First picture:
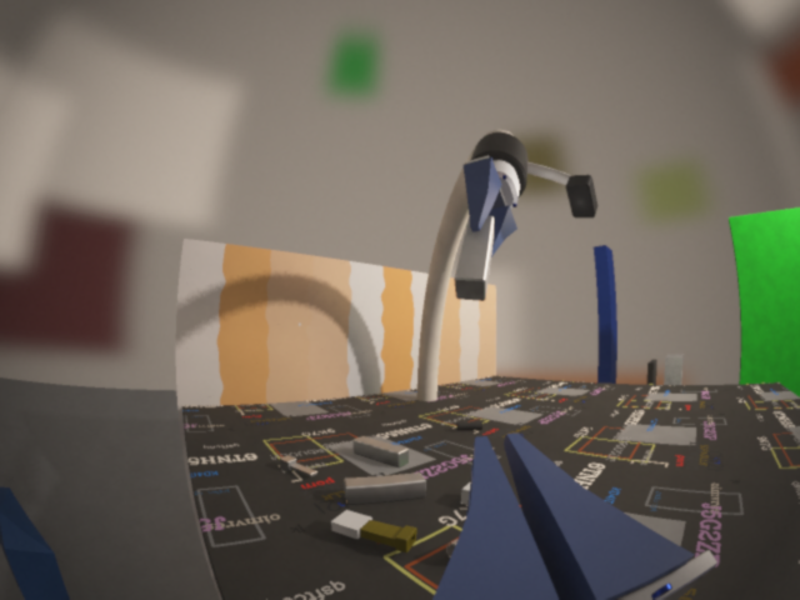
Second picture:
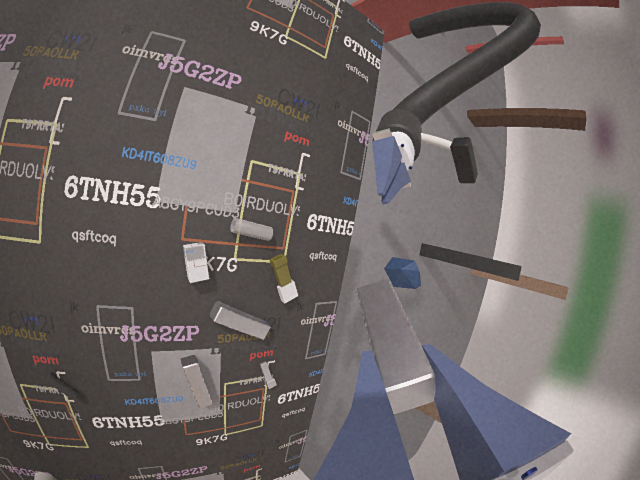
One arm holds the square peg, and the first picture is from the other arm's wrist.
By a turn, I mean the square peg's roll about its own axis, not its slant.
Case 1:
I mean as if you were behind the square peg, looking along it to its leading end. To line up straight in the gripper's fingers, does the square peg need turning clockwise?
Yes
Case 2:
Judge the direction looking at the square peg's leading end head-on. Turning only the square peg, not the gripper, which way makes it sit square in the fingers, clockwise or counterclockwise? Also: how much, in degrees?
17.2 degrees counterclockwise
